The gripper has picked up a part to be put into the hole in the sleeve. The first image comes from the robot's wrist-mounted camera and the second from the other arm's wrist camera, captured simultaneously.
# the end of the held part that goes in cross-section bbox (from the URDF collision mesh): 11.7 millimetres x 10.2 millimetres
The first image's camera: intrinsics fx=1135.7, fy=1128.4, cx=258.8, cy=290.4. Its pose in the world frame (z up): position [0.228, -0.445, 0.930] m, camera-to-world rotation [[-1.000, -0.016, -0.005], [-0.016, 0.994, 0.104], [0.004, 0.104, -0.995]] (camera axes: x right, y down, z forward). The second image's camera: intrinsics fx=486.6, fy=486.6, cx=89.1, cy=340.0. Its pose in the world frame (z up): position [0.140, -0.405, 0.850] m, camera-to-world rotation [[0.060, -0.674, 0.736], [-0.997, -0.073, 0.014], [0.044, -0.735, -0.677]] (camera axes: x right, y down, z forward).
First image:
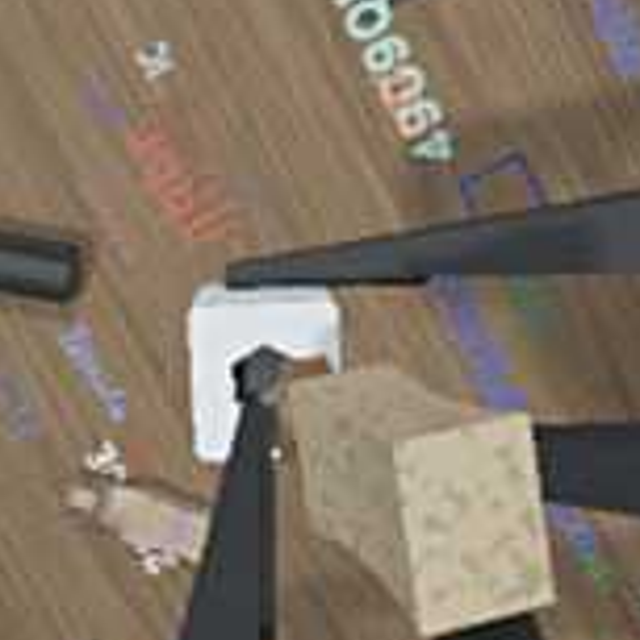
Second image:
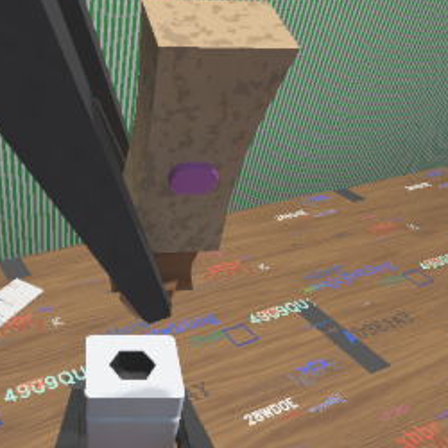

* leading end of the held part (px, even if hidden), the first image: (300, 413)
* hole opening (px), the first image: (266, 381)
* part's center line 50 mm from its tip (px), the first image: (461, 515)
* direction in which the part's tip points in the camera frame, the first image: [-0.24, -0.07, 0.97]
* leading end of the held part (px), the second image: (146, 299)
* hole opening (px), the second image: (132, 364)
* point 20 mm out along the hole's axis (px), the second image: (138, 301)
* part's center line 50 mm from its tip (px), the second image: (211, 47)
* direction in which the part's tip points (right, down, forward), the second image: [-0.06, 0.55, 0.83]
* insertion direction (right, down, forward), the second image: [0.00, 0.74, 0.68]
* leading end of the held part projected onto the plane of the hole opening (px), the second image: (138, 376)
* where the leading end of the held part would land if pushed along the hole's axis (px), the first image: (294, 372)
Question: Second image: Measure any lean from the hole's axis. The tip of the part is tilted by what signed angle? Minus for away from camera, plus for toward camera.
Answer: -13.0°
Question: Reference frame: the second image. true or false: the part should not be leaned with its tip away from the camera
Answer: true
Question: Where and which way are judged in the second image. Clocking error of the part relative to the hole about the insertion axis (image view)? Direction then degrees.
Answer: CCW 6.4 deg
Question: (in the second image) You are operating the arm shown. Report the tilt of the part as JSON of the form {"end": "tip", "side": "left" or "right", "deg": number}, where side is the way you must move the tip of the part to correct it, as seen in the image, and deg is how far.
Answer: {"end": "tip", "side": "right", "deg": 5.5}
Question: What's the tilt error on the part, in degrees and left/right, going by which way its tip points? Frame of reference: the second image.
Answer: 5.5° left
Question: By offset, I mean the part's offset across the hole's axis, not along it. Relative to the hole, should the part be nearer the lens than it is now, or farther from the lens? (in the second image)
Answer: Farther
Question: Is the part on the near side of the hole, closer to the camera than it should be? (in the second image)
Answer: Yes
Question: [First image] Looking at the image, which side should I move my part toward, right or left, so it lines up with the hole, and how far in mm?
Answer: Left, 4.1 mm
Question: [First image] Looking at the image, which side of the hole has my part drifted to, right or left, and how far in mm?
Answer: Right, 4.1 mm
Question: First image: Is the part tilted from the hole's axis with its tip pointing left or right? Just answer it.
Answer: left
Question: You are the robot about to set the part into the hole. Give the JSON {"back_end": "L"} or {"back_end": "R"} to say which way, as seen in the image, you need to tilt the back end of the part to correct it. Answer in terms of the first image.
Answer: {"back_end": "L"}
